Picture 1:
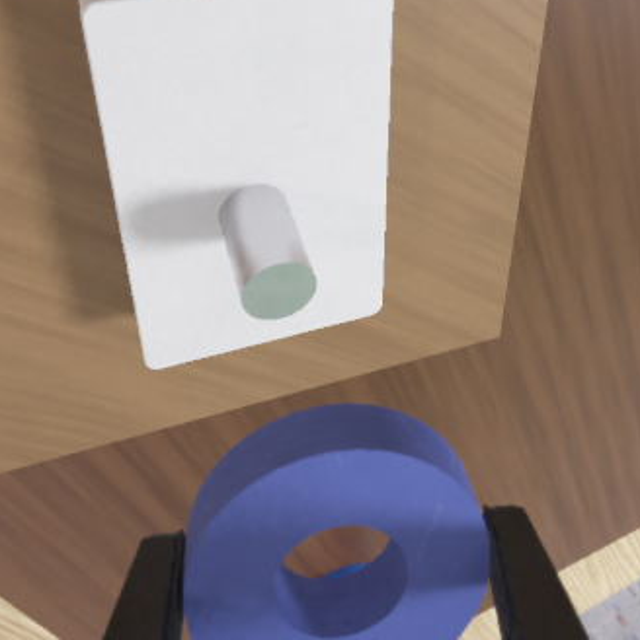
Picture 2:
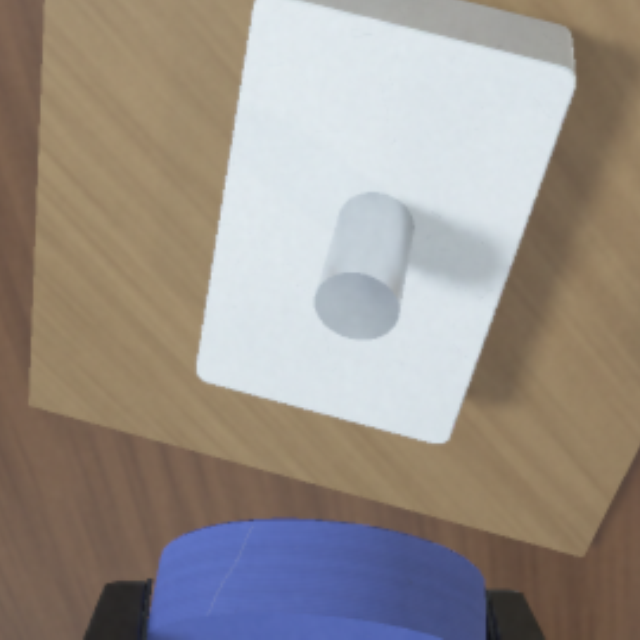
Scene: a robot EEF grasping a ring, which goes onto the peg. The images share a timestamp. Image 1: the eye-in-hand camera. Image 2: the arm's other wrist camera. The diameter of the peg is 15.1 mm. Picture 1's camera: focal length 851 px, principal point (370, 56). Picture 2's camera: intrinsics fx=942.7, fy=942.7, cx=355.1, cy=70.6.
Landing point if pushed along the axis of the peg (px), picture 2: (374, 320)
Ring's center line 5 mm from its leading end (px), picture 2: (318, 618)
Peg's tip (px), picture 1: (279, 292)
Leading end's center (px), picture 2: (322, 575)

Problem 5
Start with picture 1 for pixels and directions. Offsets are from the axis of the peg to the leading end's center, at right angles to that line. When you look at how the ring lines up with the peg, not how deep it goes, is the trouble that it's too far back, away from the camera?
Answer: No

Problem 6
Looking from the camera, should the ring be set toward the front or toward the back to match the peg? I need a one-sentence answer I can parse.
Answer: It should be set toward the back.
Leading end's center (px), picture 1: (332, 526)

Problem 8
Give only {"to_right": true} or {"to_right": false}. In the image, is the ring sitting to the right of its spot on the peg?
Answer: {"to_right": false}

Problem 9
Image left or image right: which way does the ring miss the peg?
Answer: Image left
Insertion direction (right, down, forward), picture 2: [0.16, -0.45, 0.88]

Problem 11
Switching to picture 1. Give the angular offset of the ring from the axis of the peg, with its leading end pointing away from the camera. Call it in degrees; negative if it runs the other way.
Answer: 18.5
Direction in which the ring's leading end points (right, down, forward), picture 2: [0.06, -0.72, 0.69]
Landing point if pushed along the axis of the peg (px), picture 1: (260, 289)
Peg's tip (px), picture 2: (356, 307)
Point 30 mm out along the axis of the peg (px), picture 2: (324, 446)
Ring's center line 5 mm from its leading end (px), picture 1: (337, 554)
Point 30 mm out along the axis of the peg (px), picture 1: (322, 423)

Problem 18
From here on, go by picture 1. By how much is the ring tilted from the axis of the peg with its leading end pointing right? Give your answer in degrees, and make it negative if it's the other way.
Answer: 5.5

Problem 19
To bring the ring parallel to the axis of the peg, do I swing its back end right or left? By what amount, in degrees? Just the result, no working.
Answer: 5.5° right
